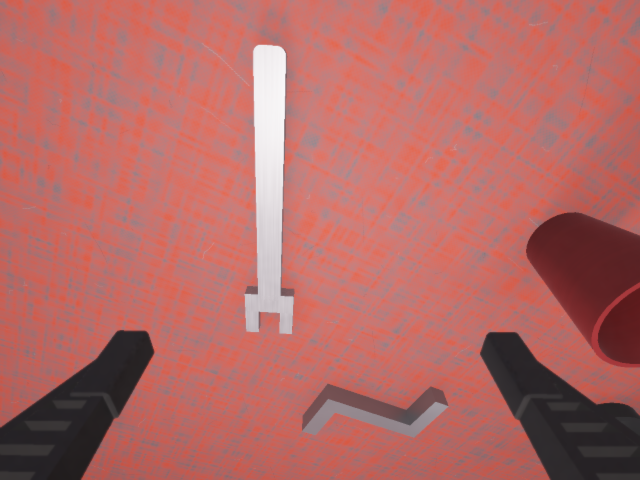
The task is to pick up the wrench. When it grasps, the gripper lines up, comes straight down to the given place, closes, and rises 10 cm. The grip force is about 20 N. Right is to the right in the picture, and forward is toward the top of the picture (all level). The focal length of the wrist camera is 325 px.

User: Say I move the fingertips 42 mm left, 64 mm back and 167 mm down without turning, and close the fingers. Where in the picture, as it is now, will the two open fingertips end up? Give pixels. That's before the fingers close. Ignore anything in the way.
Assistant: (211, 244) and (324, 244)

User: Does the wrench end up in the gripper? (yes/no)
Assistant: yes

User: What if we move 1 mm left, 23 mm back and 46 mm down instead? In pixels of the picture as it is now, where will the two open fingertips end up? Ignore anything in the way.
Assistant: (210, 299) and (422, 300)

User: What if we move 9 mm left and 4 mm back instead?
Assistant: (126, 352) and (449, 353)

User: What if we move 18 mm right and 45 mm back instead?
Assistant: (234, 434) and (501, 434)
